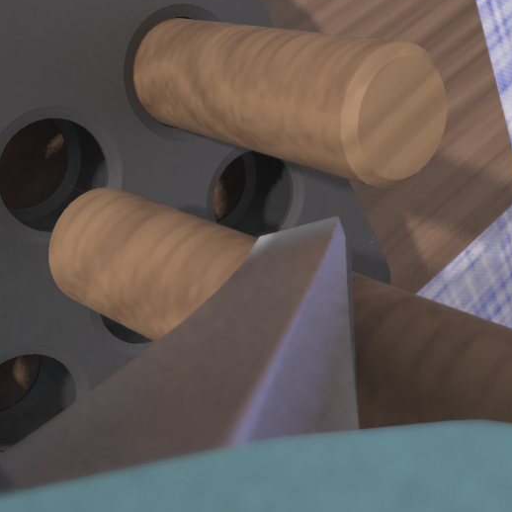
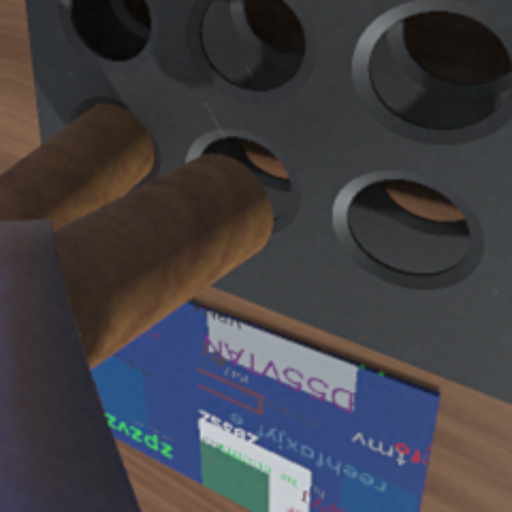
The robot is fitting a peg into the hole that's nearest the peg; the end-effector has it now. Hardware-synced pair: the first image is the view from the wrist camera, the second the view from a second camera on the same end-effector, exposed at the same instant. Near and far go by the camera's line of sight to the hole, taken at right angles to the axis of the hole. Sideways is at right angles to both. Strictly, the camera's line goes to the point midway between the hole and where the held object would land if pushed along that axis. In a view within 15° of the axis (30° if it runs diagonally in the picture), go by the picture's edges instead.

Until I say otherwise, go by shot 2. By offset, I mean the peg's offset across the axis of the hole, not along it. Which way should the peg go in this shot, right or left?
It should go left.
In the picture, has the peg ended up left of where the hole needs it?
No
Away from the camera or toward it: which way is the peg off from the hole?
toward
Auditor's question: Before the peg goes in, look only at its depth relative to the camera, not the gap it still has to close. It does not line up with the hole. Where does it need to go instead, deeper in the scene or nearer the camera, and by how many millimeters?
Deeper in the scene, 7.1 mm
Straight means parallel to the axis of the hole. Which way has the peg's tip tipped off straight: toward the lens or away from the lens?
Away from the lens, by 3°.
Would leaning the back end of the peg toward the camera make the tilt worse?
Yes
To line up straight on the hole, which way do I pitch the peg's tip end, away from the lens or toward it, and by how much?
Toward the lens, 3°
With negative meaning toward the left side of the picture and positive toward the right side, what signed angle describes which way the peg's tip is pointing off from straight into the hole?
+10°
